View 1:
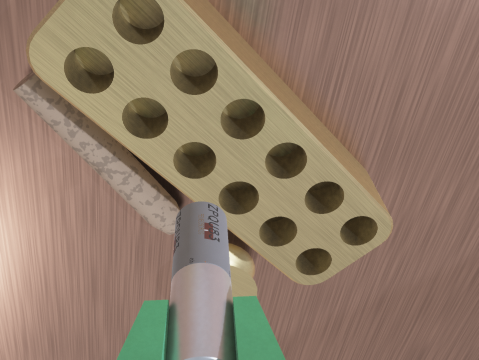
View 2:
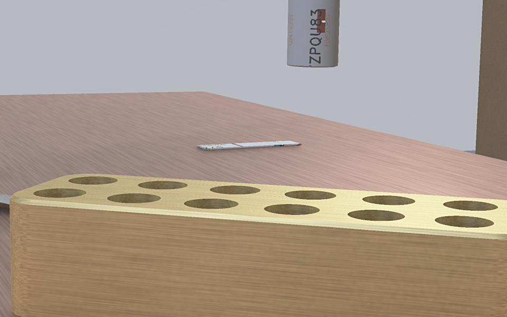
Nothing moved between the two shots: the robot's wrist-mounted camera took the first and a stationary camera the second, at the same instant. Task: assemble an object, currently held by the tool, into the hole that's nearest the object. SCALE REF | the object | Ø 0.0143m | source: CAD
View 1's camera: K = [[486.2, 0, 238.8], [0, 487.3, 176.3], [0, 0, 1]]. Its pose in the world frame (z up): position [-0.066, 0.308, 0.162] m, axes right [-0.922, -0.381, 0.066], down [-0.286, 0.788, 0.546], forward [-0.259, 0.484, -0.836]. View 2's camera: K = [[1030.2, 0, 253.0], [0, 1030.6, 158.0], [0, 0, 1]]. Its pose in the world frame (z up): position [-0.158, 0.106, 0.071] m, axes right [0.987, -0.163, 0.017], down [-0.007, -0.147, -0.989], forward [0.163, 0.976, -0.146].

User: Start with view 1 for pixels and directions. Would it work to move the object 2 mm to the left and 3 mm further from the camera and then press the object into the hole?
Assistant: Yes. It's already straight, so go ahead.
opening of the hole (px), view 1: (194, 160)
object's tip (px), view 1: (201, 221)
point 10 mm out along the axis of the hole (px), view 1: (194, 176)
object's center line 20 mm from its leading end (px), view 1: (201, 272)
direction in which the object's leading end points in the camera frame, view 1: [-0.07, -0.55, 0.84]
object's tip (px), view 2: (312, 66)
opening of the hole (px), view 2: (310, 194)
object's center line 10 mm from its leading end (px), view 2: (313, 30)
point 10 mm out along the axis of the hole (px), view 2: (311, 160)
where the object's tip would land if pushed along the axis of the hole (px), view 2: (309, 197)
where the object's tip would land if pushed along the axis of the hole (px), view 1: (201, 154)
